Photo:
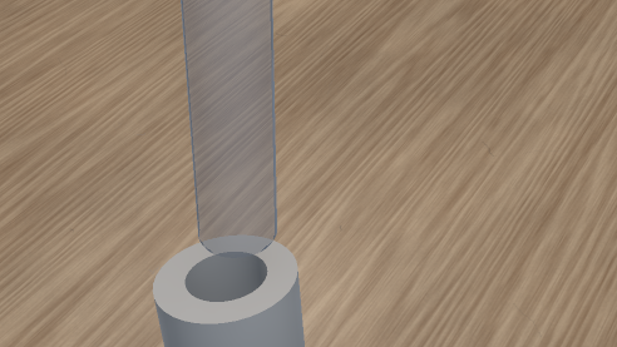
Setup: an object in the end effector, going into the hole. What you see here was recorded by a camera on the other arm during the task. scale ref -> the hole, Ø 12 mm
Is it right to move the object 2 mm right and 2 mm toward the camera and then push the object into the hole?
Not yet. That move goes the wrong way. Swing the object's back end 4 degrees left, pivoting on its tip. Move the object 2 mm left and 2 mm toward the camera. Then guide it straight in.

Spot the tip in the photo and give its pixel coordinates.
(238, 238)

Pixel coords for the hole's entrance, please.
(226, 275)

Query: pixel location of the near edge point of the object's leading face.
(241, 257)

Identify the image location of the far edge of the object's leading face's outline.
(235, 220)

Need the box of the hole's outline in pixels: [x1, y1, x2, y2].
[185, 251, 267, 301]

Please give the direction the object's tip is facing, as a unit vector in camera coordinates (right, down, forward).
[-0.06, 0.91, 0.42]

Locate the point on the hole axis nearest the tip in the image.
(222, 249)

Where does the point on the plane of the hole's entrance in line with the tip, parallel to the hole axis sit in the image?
(242, 263)
